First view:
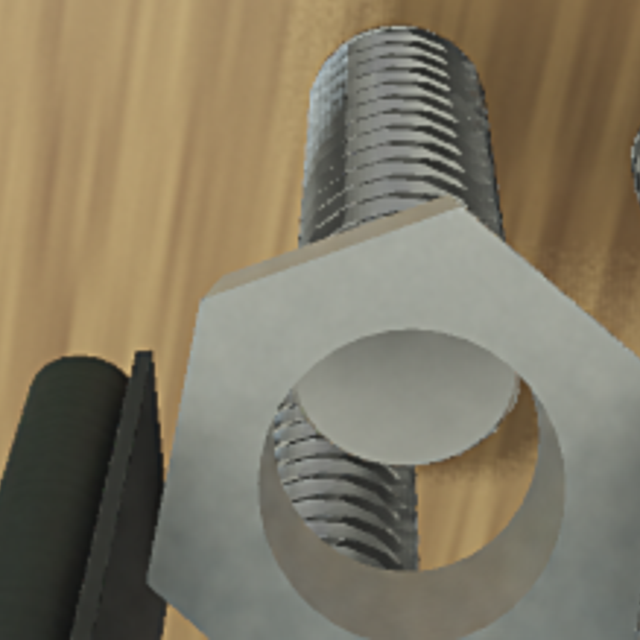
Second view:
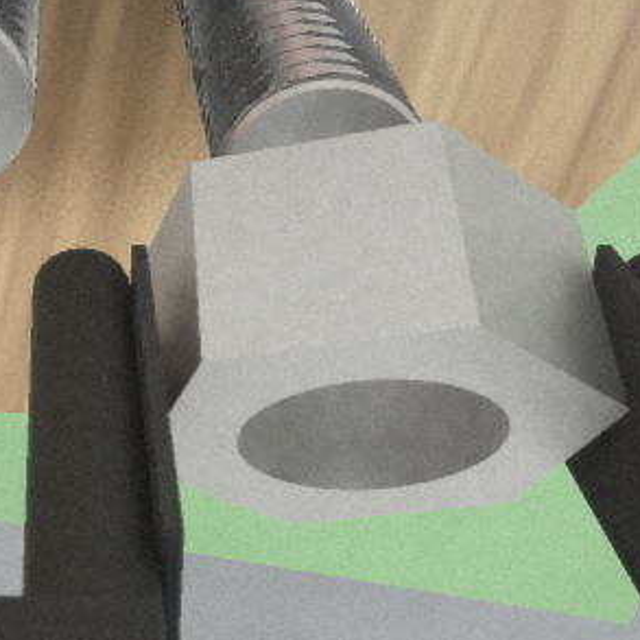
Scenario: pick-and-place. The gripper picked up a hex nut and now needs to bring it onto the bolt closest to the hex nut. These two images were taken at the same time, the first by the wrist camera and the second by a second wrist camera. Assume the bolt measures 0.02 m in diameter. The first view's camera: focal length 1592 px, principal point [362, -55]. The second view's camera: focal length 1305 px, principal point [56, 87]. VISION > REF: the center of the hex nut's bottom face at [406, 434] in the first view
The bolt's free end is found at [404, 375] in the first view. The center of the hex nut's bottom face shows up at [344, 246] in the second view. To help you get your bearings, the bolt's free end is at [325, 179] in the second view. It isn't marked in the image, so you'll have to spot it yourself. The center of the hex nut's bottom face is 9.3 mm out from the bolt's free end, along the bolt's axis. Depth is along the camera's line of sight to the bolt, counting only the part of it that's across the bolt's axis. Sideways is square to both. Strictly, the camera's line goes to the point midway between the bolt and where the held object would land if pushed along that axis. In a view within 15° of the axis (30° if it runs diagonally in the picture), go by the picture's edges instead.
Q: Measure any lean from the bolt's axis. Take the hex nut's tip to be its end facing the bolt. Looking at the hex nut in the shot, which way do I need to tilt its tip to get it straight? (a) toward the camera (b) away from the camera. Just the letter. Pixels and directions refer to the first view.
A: a
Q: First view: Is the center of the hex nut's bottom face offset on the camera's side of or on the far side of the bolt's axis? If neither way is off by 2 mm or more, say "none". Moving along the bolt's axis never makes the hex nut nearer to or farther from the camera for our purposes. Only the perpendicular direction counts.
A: none
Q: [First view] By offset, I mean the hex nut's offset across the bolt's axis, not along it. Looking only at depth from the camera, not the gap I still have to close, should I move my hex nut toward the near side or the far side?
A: Toward the far side.
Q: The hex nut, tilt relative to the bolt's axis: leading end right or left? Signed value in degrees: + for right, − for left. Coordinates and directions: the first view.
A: -1
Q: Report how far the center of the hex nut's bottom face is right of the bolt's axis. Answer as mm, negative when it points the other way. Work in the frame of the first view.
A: 0.0
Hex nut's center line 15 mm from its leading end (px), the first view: [411, 479]
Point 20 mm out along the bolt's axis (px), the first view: [409, 548]
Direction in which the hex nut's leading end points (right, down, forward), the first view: [0.01, 0.11, 0.99]
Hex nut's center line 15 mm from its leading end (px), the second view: [367, 414]
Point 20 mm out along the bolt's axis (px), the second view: [373, 305]
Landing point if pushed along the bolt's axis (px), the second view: [324, 192]
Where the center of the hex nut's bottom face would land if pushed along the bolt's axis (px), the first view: [404, 361]
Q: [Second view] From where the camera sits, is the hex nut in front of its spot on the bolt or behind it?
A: behind
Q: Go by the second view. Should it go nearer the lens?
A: Yes
